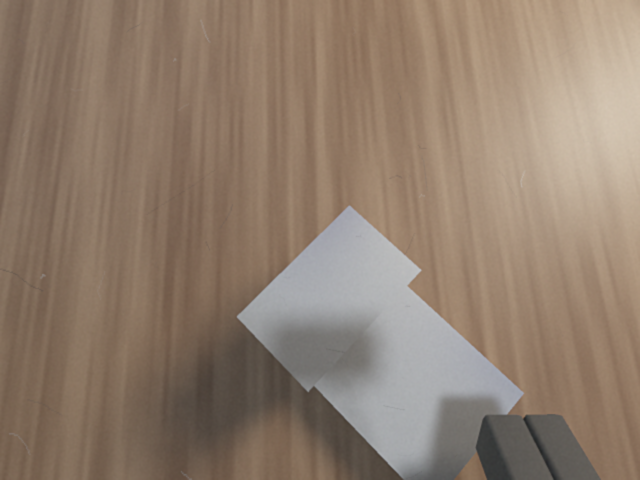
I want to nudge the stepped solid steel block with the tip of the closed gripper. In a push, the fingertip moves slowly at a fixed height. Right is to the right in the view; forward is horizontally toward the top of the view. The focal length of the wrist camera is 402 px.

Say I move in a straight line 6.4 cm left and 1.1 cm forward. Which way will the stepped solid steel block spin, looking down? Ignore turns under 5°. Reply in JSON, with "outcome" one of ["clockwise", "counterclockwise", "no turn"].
{"outcome": "clockwise"}

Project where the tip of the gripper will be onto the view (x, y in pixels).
[287, 386]

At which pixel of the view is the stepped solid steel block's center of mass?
[359, 330]

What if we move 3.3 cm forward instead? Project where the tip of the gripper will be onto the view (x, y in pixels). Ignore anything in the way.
[502, 310]

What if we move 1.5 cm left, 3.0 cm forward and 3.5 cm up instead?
[504, 309]
